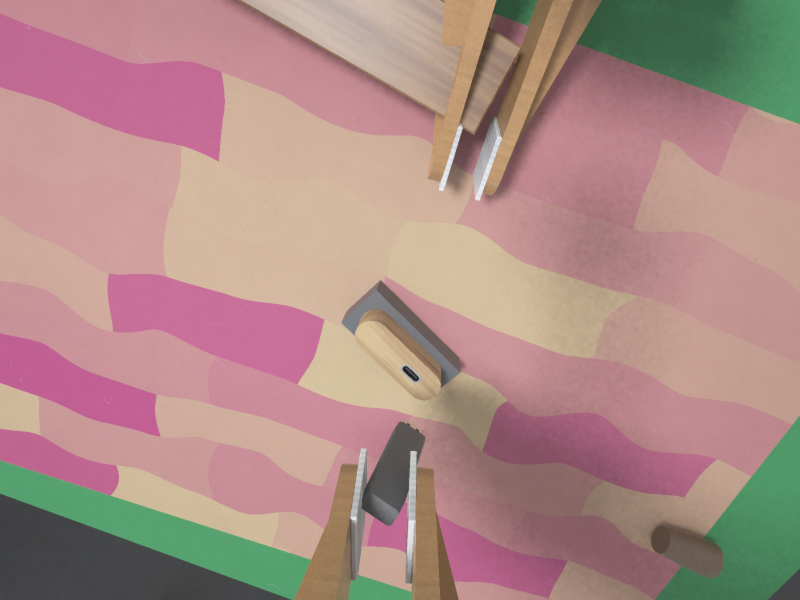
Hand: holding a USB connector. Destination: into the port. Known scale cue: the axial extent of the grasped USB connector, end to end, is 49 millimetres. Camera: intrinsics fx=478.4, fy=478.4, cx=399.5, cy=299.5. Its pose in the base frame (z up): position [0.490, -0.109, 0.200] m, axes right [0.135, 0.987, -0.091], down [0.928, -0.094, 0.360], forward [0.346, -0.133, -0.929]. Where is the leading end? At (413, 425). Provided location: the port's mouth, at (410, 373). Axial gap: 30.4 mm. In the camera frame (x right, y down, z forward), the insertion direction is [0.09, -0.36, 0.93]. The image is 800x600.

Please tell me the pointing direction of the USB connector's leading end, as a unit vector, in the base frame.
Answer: [0.18, 0.09, -0.98]
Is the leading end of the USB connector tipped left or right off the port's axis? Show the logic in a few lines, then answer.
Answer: Leading end at (413, 425)
30 mm back along its center line: (394, 470)
If it were straight, that would be at (406, 486)
The difference has a component of 13.5 px left
At about 3.36 px/mm, that's 13.5 / 3.36 = 4.0 mm
Its tail end leans asin(4.0 / 30) = 8° that way, so its leading end points right
Final answer: Right
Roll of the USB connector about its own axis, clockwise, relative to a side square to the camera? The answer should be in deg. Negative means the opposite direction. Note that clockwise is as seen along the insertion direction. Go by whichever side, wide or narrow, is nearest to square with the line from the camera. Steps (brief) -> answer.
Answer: Across its leading end, its midline runs from (403, 419) to (422, 432)
Square to the camera, that would run from (402, 421) to (423, 430)
So it's rolled about 10° clockwise
Final answer: 10
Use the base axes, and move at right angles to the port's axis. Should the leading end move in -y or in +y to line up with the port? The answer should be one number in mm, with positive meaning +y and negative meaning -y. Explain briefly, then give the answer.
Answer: Move right ≈ -3.3 mm, along [0.23, 0.97, 0.00]
Move away from the camera ≈ -3.3 mm, along [0.97, -0.23, 0.00]
y: -3.3 × 0.97 + -3.3 × -0.23 = -2.4 mm
Final answer: -2.4
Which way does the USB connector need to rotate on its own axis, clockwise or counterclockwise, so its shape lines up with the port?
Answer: Clockwise
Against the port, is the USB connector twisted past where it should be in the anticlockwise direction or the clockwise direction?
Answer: anticlockwise
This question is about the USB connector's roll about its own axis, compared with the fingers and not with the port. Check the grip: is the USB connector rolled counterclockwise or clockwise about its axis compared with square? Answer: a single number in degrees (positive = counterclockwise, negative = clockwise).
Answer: -28
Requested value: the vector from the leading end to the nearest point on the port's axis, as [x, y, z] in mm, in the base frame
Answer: [-3.9, -2.4, 0.0]
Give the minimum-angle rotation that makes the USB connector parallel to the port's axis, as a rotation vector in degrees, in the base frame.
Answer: [-5, 11, 0]
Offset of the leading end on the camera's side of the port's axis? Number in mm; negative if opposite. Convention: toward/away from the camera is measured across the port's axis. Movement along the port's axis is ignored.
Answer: -3.3
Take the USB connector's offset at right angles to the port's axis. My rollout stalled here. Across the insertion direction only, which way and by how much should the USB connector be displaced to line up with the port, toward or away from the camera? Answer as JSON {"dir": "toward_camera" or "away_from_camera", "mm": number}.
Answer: {"dir": "toward_camera", "mm": 3.3}
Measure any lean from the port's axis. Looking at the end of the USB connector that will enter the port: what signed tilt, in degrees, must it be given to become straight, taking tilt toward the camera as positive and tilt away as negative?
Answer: 9°
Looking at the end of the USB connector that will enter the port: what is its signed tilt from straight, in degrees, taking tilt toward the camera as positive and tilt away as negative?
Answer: -9°
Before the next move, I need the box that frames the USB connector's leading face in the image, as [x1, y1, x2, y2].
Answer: [402, 418, 423, 433]
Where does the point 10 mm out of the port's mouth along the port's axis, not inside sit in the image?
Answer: (409, 386)
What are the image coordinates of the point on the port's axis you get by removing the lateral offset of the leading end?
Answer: (404, 416)
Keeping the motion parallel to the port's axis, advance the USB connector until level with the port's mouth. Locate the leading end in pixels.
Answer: (417, 381)
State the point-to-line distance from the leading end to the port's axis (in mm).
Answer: 4.6 mm
